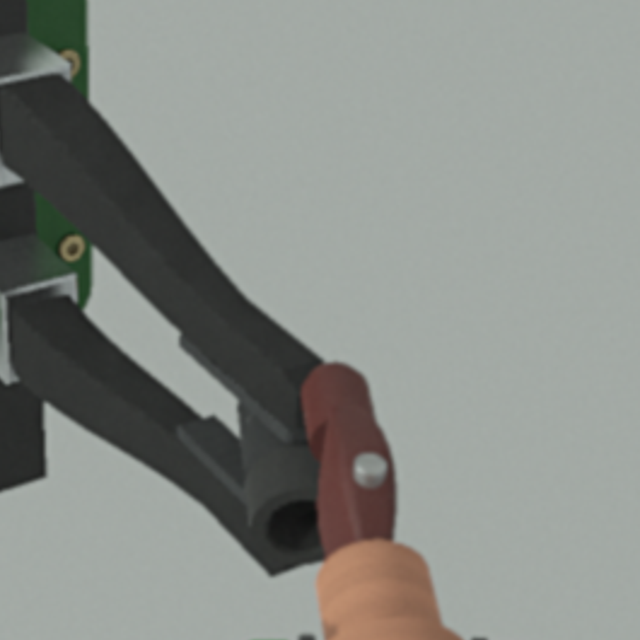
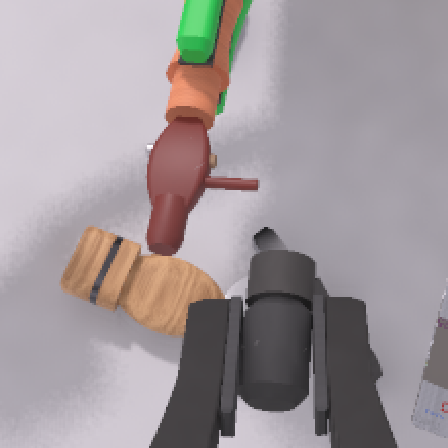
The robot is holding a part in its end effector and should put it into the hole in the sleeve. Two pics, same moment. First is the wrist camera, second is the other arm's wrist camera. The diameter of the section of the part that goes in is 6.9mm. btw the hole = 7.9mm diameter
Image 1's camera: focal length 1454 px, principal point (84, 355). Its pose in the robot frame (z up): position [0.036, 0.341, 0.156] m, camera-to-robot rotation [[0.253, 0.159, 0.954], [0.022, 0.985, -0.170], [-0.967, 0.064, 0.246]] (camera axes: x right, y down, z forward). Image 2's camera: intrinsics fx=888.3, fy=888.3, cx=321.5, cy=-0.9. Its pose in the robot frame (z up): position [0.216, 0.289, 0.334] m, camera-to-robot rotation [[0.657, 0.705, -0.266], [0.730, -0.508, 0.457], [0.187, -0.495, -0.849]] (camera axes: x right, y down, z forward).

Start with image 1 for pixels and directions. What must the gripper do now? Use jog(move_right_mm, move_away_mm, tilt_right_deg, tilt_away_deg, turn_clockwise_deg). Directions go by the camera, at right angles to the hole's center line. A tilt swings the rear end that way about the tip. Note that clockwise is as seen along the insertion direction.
jog(-5.8, 21.5, 0, -2, 0)
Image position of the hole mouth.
(302, 528)
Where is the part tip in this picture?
(333, 381)
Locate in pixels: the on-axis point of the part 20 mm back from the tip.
(360, 517)
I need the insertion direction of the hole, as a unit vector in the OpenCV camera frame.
[0.02, -0.59, 0.81]
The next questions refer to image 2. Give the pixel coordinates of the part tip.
(162, 249)
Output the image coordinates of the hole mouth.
(283, 263)
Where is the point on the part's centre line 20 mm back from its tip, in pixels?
(182, 153)
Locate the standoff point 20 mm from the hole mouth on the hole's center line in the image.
(291, 163)
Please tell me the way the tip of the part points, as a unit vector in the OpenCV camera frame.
[-0.08, 0.77, -0.64]
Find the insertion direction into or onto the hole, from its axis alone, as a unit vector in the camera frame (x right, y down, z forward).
[-0.05, 0.77, -0.63]
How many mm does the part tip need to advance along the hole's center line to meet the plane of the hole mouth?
1.8 mm
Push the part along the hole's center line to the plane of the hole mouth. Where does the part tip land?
(160, 259)
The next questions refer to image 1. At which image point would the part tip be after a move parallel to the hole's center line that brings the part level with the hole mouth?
(330, 370)
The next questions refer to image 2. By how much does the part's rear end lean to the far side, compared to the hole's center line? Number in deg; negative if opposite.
0.3
